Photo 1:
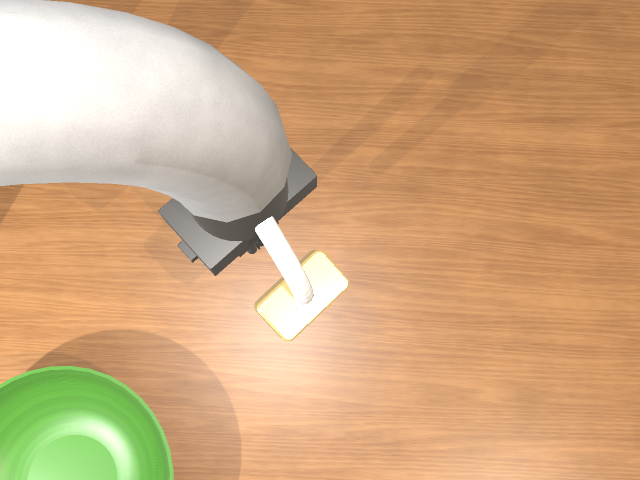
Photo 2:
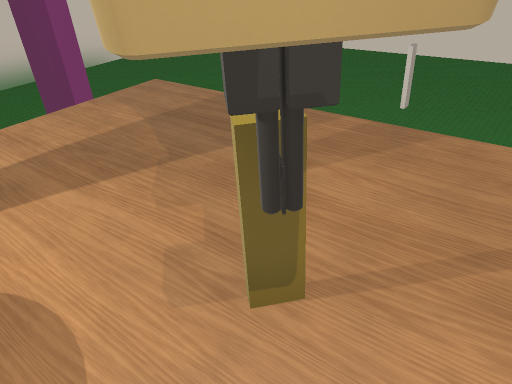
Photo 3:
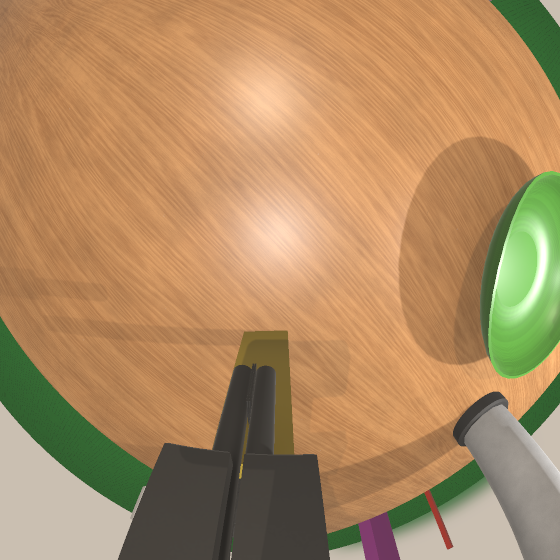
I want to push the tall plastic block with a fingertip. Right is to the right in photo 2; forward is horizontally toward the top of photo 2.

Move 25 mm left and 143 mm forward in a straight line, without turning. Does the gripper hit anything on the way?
Yes.
